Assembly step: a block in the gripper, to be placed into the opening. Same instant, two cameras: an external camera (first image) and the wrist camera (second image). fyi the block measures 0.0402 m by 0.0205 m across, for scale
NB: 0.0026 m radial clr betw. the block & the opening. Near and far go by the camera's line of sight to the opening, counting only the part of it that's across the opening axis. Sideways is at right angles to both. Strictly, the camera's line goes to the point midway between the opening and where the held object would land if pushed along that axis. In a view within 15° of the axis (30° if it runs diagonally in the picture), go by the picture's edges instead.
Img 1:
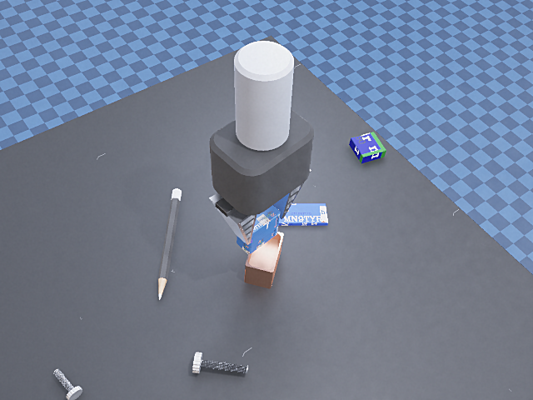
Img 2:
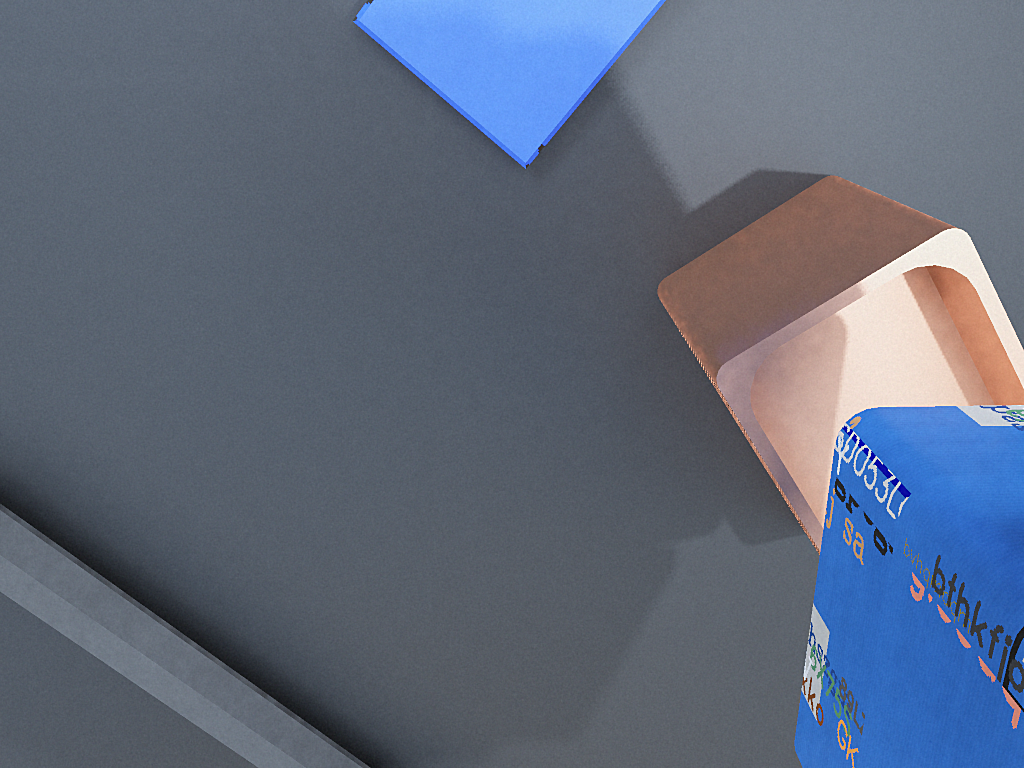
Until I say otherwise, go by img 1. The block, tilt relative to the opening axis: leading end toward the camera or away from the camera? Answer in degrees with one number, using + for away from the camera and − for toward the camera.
-1
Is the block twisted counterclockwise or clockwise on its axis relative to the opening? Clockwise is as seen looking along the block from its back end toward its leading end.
clockwise
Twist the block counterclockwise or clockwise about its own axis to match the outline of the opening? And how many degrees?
counterclockwise, 33°
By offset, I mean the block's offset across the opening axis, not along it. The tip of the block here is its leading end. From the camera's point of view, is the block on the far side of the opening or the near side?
The far side
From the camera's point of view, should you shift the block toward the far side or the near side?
The near side
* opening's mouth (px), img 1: [264, 249]
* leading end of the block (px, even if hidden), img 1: [257, 237]
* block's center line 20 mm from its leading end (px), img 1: [258, 226]
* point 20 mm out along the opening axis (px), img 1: [266, 238]
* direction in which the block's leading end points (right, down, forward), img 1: [-0.07, 0.61, 0.79]
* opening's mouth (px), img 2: [928, 473]
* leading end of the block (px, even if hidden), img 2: [916, 597]
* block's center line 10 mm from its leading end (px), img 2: [967, 663]
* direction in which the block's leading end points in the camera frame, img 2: [-0.03, -0.36, 0.93]
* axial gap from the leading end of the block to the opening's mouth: 16.4 mm
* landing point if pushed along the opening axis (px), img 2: [851, 512]
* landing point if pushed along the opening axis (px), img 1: [256, 246]
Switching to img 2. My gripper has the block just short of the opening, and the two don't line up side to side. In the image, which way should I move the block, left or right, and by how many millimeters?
Right, 9.0 mm
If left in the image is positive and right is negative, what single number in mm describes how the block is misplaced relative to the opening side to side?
+9.0 mm
